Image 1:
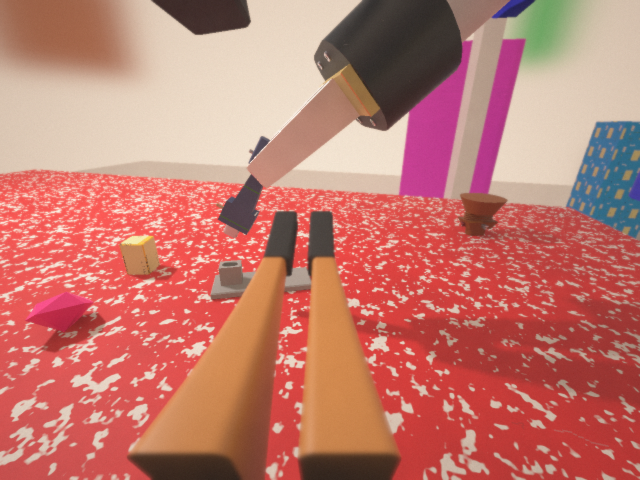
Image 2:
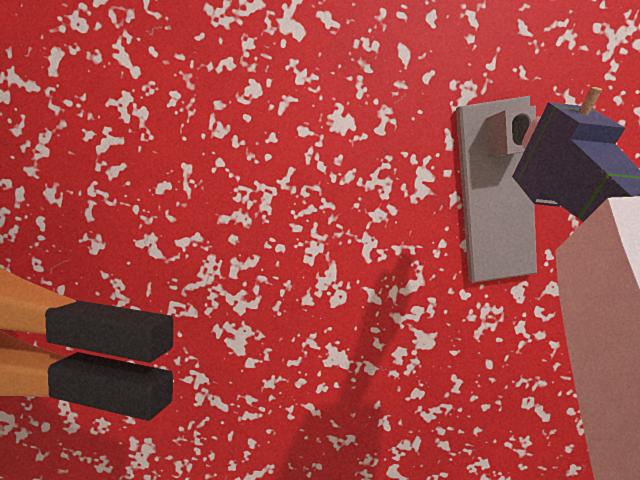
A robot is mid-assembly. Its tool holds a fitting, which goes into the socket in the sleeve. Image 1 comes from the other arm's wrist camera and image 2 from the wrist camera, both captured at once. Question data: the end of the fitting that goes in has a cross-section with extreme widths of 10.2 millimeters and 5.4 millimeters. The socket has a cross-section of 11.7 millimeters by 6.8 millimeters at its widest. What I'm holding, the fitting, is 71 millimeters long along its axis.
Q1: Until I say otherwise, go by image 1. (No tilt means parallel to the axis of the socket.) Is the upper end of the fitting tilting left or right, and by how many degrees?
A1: Right, 27 degrees
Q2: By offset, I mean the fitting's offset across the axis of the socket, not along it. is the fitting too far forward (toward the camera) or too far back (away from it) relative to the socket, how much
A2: too far forward, 14.7 mm
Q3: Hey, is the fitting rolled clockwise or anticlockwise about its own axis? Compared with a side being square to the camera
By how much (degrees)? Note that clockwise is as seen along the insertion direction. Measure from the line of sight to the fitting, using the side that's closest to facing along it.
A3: Can't tell exactly from this view: probably between 31 deg clockwise and 1 deg anticlockwise. I'd look again from closer, or from another side.
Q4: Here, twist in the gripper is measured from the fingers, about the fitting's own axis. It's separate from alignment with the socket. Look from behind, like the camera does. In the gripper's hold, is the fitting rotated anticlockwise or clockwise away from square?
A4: It's rotated clockwise by 8 degrees.
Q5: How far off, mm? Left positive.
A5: -2.2 mm
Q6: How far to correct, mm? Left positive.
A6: 2.2 mm
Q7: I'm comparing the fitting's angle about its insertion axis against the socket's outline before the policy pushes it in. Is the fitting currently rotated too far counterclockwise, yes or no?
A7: No.
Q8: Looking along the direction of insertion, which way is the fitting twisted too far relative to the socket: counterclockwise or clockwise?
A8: clockwise
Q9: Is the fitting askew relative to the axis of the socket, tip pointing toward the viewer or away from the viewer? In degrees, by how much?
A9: Away, 12 deg
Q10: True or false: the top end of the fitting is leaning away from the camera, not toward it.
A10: False
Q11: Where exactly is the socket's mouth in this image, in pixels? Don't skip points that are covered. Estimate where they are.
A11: (230,264)
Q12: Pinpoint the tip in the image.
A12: (229,234)
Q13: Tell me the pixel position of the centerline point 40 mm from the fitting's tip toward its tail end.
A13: (253,186)
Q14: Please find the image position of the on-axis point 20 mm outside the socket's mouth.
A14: (227,241)
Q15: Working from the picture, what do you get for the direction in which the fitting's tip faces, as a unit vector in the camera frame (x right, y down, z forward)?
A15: [-0.51, 0.79, 0.35]
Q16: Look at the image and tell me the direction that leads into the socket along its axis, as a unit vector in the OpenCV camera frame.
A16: [-0.02, 0.93, 0.38]
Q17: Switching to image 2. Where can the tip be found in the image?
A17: (534,132)
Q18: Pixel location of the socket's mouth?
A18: (521,129)
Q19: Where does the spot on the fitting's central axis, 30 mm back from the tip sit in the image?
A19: (589,180)
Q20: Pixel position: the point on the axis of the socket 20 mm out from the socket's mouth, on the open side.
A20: (556,119)
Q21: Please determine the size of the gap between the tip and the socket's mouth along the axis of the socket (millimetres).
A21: 31.1 mm
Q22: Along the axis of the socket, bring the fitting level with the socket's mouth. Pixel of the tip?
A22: (485,145)
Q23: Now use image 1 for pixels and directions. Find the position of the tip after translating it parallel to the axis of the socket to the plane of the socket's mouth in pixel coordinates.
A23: (234,272)
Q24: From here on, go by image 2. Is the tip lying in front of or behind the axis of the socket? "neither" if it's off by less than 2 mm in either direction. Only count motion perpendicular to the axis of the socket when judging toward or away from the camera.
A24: In front
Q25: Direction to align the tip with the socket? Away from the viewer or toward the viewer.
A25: Away
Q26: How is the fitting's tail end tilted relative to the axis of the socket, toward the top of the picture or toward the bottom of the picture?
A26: Down
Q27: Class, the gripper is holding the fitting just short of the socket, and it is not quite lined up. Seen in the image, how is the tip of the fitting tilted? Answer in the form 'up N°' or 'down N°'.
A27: up 27°
